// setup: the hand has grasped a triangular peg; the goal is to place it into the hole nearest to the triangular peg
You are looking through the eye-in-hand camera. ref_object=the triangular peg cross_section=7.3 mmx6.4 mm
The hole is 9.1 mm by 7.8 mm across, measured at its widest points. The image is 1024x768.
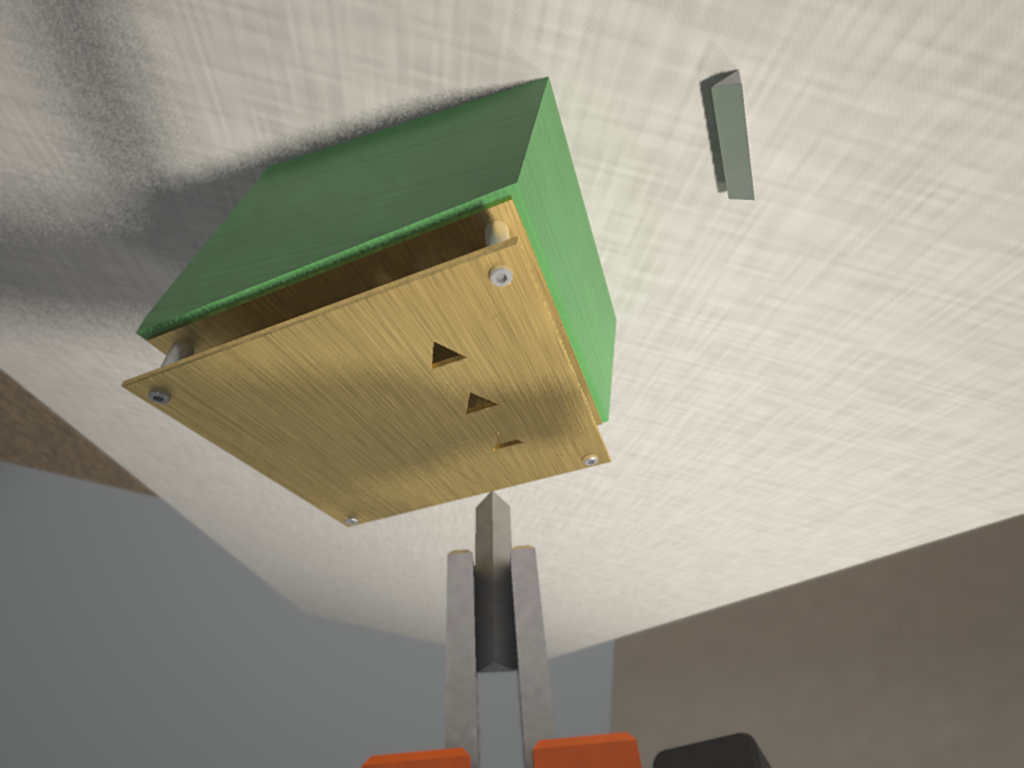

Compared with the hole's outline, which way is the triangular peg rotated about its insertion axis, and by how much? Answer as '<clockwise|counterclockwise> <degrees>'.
clockwise 21

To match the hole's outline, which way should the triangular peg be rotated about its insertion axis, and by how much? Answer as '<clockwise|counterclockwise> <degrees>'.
counterclockwise 21

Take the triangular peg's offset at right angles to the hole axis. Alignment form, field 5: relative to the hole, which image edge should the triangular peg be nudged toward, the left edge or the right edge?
Left edge

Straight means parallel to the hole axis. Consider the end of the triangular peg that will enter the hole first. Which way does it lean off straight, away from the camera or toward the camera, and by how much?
Away from the camera, 6°

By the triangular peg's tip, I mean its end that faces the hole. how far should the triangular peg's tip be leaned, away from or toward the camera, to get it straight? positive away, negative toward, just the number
-6°

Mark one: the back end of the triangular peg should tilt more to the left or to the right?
right

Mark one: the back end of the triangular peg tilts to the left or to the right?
left

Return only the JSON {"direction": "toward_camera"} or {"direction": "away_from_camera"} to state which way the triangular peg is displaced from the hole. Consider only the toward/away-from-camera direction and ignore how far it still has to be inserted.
{"direction": "toward_camera"}

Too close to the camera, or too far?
Too close.
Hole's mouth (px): [478, 404]
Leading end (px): [492, 500]
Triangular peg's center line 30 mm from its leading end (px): [494, 656]
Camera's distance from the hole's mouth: 12.5 cm
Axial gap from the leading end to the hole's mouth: 29 mm
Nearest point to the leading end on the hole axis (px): [482, 509]
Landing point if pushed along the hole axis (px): [486, 393]
